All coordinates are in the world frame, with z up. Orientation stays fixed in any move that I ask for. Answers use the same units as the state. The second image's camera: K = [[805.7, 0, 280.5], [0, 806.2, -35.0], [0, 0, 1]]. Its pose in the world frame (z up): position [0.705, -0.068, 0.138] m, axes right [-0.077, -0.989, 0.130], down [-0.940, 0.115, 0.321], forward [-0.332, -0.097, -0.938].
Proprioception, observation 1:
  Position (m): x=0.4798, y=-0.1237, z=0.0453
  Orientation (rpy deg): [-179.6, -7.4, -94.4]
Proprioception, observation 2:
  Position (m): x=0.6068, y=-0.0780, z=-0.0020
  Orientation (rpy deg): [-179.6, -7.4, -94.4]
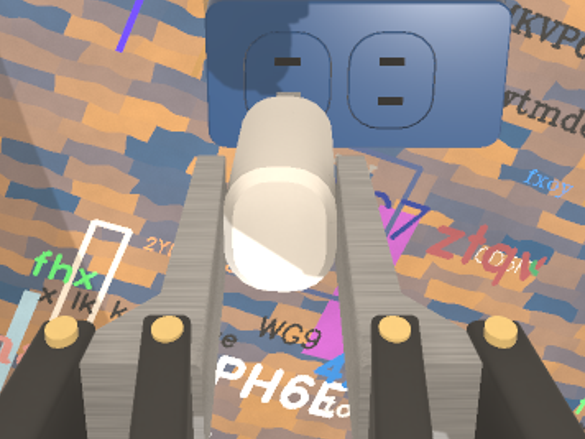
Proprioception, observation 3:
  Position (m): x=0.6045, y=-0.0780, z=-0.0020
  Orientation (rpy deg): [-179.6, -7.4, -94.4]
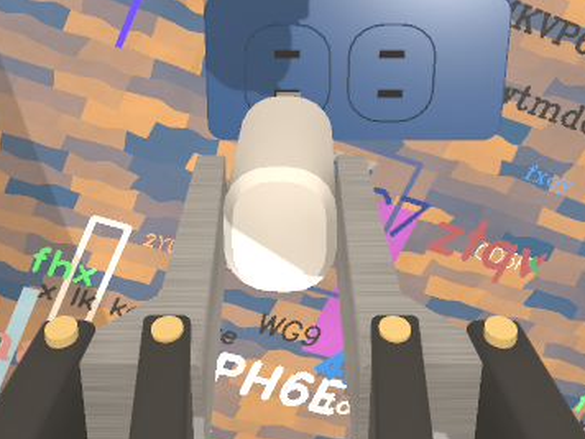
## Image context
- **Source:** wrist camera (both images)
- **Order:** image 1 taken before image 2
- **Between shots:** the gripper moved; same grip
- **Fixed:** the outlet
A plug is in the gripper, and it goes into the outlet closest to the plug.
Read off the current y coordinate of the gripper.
-0.0780
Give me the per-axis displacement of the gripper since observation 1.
x=0.1247, y=0.0457, z=-0.0473
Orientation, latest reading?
[-179.6, -7.4, -94.4]
